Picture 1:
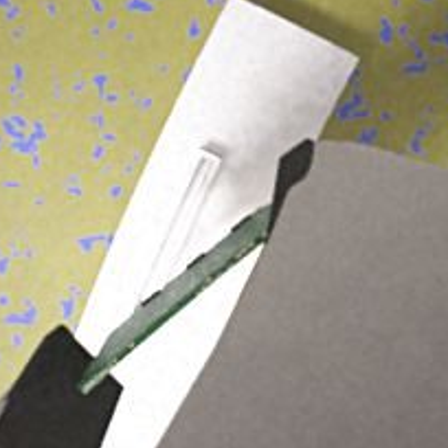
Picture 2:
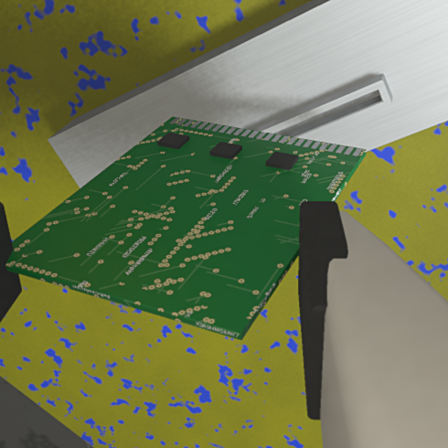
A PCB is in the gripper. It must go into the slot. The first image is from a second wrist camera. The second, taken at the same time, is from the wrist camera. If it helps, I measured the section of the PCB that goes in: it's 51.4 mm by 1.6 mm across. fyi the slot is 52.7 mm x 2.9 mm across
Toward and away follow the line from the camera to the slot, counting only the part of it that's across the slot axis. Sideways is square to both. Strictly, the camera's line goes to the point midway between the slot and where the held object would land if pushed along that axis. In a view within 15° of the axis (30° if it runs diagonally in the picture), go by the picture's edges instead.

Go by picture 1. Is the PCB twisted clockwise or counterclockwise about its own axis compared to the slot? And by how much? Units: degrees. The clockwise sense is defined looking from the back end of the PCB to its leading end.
Clockwise, 26 degrees

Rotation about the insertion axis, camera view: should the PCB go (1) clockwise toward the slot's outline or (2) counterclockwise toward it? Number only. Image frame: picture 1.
2

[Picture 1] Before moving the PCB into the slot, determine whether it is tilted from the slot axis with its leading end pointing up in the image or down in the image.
Down

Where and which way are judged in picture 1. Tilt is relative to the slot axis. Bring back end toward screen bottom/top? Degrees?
Toward screen bottom, 13°

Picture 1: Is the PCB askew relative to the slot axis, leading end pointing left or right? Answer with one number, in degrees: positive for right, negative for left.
-8

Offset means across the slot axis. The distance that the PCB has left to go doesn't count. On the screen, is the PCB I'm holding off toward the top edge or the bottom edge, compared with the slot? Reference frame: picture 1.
bottom

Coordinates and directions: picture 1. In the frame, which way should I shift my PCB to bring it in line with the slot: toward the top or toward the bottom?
top
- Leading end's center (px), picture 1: (184, 272)
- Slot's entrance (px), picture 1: (167, 243)
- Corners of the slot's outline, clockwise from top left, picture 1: (202, 157), (211, 162), (137, 324), (128, 320)
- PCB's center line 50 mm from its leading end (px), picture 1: (195, 283)
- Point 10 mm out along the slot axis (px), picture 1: (163, 252)
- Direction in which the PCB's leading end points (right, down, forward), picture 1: [-0.23, -0.09, 0.97]
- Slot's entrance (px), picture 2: (288, 134)
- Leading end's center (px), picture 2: (264, 134)
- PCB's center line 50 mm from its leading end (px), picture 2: (151, 249)
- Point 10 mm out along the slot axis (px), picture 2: (282, 147)
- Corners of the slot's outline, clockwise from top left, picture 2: (204, 163), (377, 90), (381, 100), (209, 172)
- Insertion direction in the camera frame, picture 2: [0.18, -0.53, 0.83]
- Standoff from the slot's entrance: 18.5 mm
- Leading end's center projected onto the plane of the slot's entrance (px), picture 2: (277, 109)
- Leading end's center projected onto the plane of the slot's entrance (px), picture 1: (190, 254)

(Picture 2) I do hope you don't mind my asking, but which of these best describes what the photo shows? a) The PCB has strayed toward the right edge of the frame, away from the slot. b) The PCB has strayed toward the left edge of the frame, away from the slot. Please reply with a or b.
b

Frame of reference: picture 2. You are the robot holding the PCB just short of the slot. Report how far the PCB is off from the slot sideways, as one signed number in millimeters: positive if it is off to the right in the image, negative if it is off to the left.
-5.5 mm
